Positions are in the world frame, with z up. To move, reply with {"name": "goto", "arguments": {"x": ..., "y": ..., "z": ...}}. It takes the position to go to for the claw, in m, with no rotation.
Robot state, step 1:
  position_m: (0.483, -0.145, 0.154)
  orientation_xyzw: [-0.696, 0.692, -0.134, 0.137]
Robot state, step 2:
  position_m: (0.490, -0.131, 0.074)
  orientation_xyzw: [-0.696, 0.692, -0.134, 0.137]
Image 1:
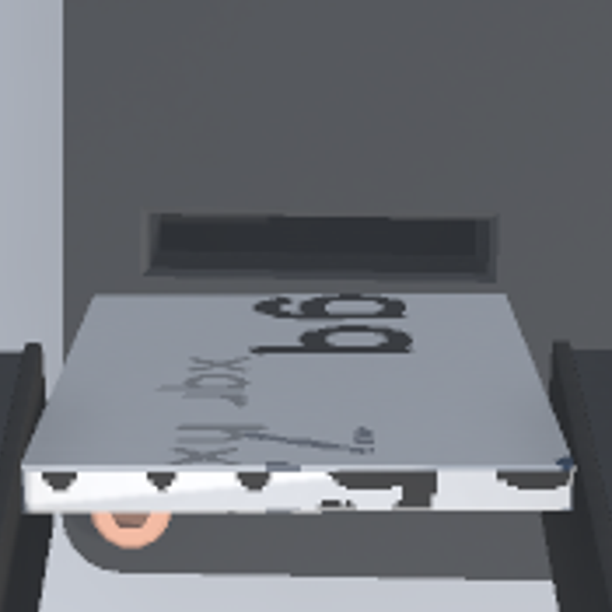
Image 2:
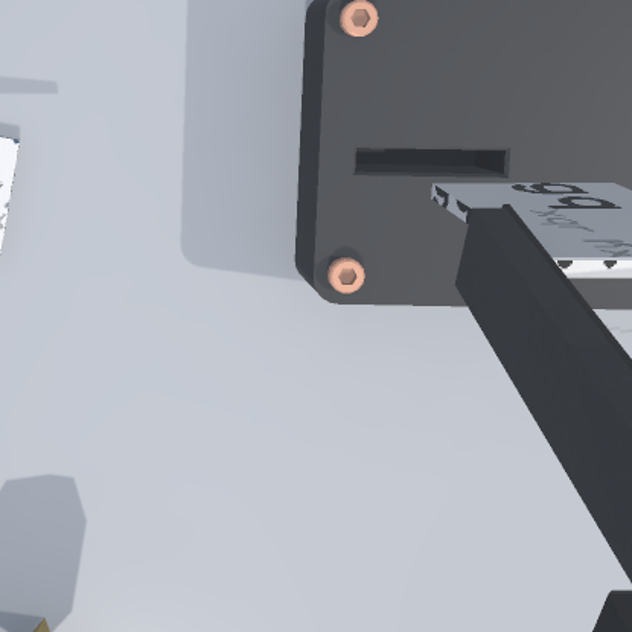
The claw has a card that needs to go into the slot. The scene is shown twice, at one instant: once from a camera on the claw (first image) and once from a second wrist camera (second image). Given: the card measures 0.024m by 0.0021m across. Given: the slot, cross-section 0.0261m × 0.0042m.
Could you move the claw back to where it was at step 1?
{"name": "goto", "arguments": {"x": 0.483, "y": -0.145, "z": 0.154}}
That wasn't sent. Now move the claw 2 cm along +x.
{"name": "goto", "arguments": {"x": 0.510, "y": -0.131, "z": 0.074}}
